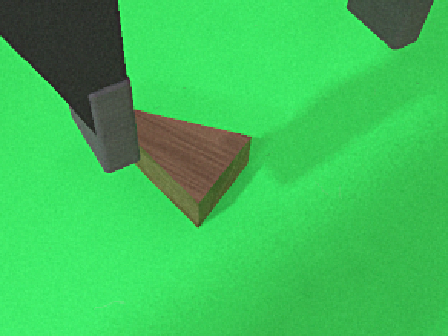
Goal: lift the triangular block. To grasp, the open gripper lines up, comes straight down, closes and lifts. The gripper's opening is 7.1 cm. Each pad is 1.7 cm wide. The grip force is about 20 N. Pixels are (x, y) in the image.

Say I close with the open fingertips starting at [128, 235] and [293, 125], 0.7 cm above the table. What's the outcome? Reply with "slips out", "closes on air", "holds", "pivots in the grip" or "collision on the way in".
holds
